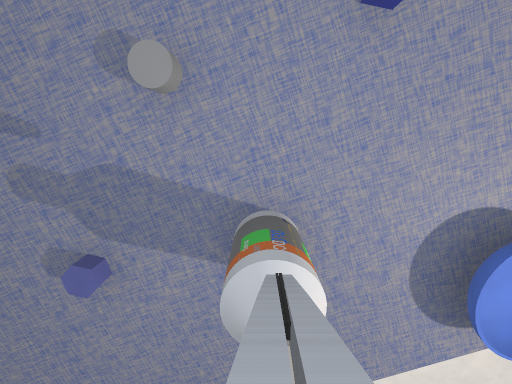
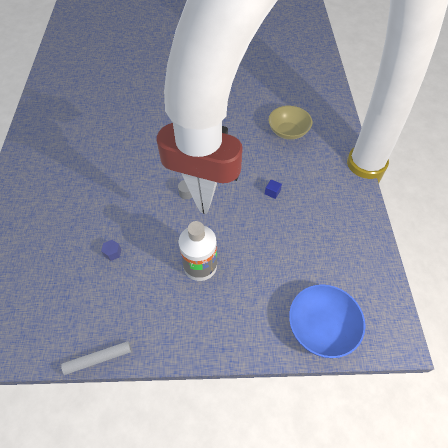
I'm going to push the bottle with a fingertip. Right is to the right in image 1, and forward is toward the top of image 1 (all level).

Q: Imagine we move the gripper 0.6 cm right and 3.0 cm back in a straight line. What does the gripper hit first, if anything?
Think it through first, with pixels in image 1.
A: Path of the gripper's tip: [278, 280] to [289, 336]
Height above the table: 13.0 cm to 13.0 cm
After 2.2 cm, a finger hits the bottle at [281, 345].
Answer: The bottle
